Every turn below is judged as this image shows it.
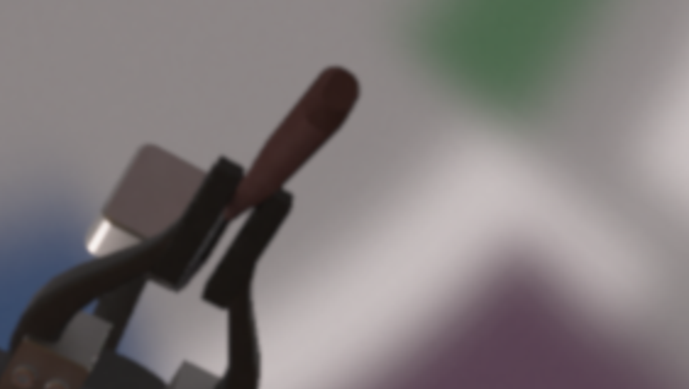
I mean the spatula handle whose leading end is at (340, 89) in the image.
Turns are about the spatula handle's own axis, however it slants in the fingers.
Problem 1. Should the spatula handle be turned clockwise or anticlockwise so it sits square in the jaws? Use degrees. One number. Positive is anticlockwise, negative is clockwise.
4
